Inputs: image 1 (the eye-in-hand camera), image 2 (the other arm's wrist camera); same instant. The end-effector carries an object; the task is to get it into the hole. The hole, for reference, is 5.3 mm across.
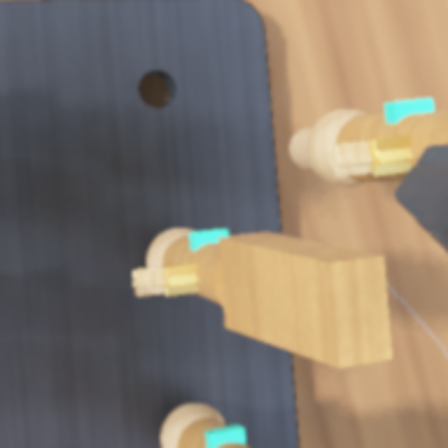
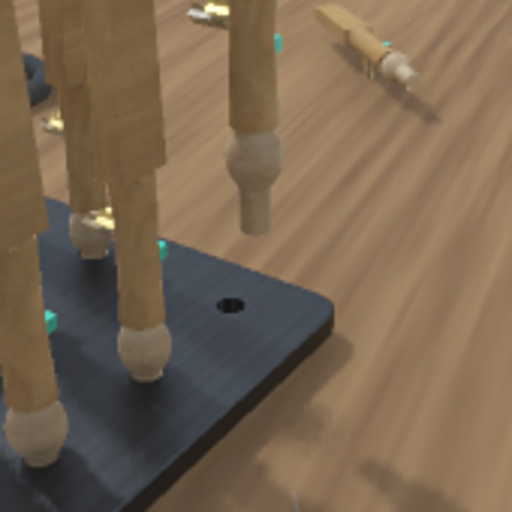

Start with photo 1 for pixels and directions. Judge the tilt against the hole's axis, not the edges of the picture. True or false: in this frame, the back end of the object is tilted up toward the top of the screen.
False
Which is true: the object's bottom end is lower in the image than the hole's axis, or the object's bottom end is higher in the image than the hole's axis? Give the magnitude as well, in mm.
lower, 8.9 mm
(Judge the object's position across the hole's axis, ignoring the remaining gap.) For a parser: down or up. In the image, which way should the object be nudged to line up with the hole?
up
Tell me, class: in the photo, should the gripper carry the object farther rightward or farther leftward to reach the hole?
It should carry it farther leftward.
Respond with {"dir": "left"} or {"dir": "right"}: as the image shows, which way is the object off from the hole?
{"dir": "right"}
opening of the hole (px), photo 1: (157, 88)
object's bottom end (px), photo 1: (308, 148)
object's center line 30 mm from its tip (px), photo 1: (423, 147)
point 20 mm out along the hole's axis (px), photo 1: (192, 73)
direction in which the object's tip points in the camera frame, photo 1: [-0.40, 0.01, 0.92]
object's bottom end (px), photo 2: (255, 228)
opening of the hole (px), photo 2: (230, 305)
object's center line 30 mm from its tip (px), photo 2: (252, 35)
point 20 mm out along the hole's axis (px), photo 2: (229, 206)
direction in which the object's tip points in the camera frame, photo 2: [0.01, 0.84, 0.54]
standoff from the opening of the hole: 24.1 mm
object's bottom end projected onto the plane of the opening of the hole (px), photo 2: (255, 356)
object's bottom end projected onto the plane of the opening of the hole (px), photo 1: (249, 155)
